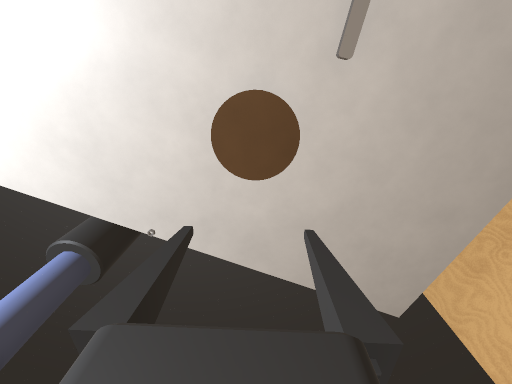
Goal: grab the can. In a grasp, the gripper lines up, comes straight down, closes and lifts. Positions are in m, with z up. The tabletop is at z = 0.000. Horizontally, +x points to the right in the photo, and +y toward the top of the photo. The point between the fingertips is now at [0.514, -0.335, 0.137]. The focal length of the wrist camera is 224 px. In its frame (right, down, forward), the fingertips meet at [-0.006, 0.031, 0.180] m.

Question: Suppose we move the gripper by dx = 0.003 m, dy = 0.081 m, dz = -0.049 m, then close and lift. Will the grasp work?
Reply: Yes

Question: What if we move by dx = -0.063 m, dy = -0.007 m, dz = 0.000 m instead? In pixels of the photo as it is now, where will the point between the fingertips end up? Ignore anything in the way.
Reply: [172, 236]

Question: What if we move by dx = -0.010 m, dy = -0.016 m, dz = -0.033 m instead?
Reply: [240, 225]
